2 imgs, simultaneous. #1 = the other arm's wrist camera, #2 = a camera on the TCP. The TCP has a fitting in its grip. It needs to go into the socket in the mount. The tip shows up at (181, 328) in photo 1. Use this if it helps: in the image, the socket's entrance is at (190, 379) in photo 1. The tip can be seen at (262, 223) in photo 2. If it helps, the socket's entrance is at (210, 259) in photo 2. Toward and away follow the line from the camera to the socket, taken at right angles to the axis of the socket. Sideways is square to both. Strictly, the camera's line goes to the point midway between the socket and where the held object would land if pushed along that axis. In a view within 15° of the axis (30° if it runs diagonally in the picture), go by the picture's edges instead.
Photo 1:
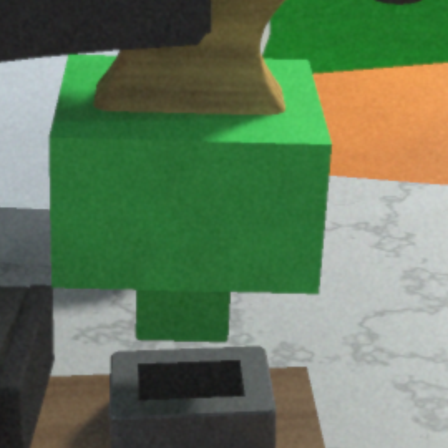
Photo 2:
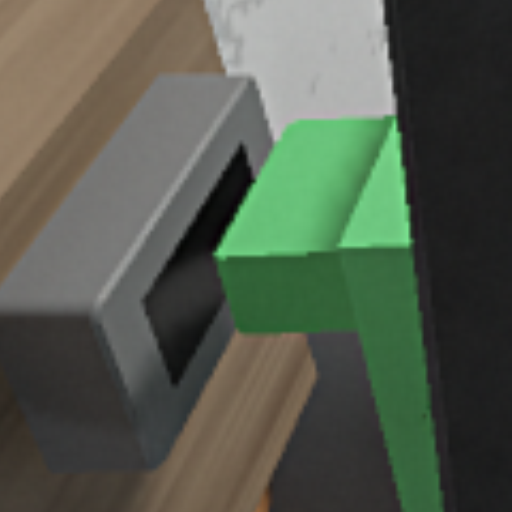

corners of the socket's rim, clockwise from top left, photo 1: (137, 363), (240, 359), (245, 396), (138, 400)

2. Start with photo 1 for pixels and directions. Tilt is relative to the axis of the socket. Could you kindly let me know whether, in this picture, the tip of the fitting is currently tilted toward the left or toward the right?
The tip is tilted toward the left.

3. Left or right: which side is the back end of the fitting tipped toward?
Right
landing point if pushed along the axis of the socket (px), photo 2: (188, 224)
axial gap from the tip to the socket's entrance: 0.0061 m
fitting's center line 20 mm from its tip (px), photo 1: (185, 212)
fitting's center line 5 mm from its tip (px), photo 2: (323, 220)
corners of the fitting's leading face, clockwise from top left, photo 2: (286, 125), (304, 195), (236, 330), (214, 255)
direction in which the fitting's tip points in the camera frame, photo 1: [-0.02, 0.89, 0.45]
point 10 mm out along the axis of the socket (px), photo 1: (188, 323)
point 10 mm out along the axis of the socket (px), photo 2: (326, 258)

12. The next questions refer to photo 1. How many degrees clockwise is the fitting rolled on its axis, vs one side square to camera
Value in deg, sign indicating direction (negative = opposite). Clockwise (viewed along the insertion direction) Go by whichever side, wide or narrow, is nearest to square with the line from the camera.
-1
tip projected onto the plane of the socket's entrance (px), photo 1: (182, 361)

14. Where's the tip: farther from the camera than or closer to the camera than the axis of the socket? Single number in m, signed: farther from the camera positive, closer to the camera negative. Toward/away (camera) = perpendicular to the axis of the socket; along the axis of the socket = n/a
0.0053

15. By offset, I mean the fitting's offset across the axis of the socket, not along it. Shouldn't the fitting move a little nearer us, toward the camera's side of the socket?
Yes

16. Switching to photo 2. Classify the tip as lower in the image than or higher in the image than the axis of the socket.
higher
